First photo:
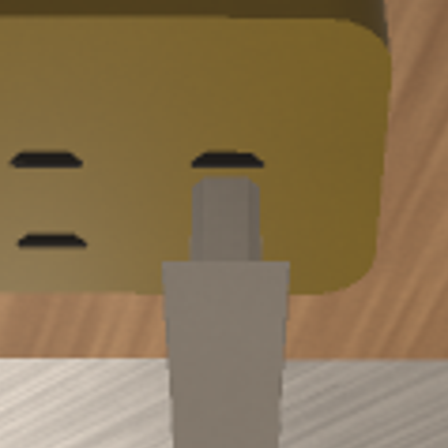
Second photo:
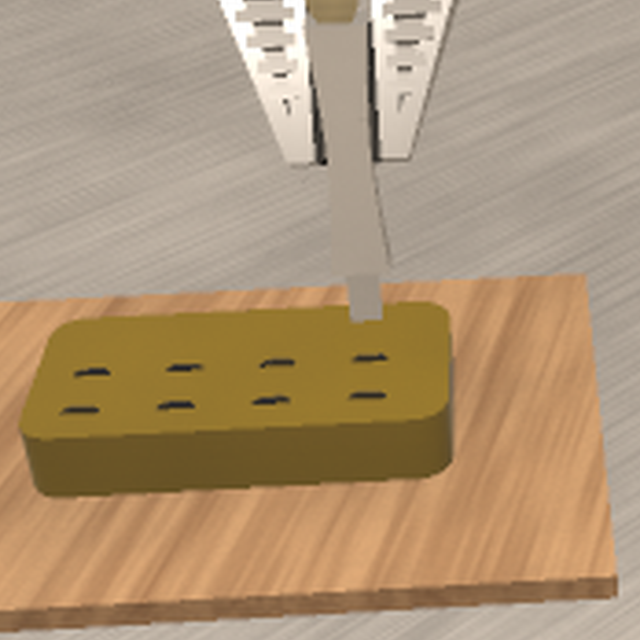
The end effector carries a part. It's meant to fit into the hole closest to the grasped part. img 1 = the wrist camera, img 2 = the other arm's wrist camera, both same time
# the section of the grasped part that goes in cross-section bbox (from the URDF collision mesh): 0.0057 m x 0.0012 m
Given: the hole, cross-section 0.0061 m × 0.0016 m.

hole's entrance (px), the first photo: (227, 160)
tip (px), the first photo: (225, 182)
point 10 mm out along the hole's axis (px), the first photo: (227, 247)
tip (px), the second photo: (367, 318)
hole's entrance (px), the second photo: (370, 357)
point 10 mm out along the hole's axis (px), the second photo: (365, 310)
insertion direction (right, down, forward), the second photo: [0.02, 0.85, 0.52]
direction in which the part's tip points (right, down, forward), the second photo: [0.02, 0.85, 0.52]
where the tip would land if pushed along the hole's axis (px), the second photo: (370, 346)
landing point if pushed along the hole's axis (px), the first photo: (225, 132)
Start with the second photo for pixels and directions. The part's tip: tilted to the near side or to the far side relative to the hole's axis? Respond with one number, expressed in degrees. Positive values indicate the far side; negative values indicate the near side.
0
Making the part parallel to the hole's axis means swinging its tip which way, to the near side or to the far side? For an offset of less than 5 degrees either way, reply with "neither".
neither
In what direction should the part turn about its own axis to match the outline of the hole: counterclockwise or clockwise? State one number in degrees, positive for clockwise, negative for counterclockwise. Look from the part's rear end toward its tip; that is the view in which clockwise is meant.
1
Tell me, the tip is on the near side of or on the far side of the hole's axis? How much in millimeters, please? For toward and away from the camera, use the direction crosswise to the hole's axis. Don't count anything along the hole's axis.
far side, 3.4 mm
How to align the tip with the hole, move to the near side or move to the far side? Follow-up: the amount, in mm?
near side, 3.4 mm
